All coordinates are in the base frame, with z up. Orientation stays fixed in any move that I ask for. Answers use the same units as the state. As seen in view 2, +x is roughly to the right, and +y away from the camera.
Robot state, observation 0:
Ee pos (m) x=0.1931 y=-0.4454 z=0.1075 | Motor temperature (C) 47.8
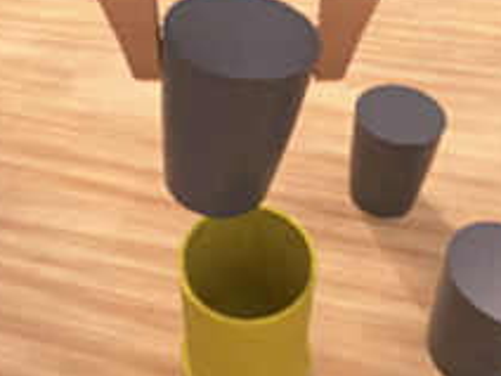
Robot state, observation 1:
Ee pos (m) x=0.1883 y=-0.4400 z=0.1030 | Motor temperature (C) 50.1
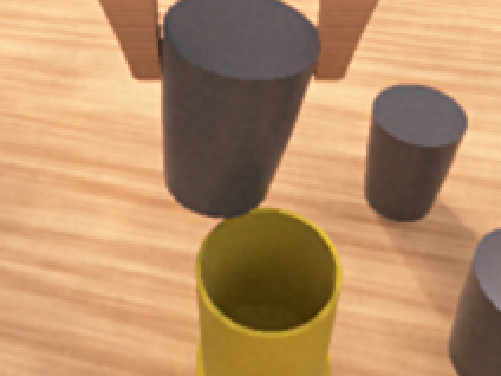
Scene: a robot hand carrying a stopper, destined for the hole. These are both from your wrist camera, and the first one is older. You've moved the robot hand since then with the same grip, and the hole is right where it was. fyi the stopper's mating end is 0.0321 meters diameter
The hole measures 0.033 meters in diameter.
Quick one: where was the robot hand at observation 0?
x=0.1931 y=-0.4454 z=0.1075
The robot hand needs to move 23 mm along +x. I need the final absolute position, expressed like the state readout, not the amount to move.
x=0.2113 y=-0.4400 z=0.1030
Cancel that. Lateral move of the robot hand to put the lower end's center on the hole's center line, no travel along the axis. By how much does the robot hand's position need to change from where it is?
x=0.0120 y=-0.0212 z=0.0000
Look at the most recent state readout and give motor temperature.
50.1 C
